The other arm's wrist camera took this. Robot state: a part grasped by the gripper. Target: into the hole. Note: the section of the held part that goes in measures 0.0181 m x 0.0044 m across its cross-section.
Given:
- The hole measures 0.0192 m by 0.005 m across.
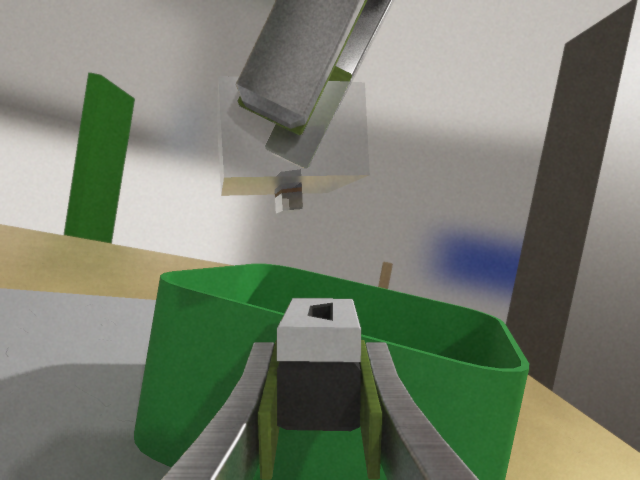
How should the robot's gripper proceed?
Tilt the part's back end 3° right and 2° to the near side, pivoting on its tip. Roll it 16° clockwise, as seen from its back end. Shift the part 8.7 mm right and 1.3 mm to the near side. Then push it straight in.
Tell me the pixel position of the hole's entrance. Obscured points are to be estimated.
[320, 310]
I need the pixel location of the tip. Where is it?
[287, 211]
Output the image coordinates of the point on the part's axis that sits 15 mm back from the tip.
[284, 153]
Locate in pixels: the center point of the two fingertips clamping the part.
[279, 143]
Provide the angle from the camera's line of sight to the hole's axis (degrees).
78
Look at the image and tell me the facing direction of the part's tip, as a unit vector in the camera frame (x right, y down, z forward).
[0.05, 1.00, 0.01]
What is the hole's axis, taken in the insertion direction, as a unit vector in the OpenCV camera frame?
[0.00, 1.00, 0.04]
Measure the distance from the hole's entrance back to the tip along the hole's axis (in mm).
25.6
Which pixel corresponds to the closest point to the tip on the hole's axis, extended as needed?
[321, 211]
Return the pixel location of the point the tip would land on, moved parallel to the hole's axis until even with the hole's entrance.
[287, 309]
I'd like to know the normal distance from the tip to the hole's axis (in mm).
8.8
